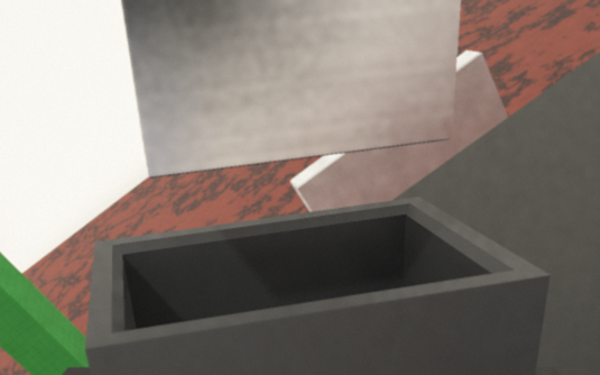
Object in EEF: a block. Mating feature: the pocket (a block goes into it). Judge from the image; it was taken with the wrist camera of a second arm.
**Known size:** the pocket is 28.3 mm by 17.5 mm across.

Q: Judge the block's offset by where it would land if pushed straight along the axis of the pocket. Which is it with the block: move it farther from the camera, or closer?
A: Move it farther from the camera, 2 mm.
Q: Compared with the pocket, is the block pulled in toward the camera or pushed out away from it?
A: Pulled in
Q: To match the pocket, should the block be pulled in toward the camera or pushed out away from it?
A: Pushed out
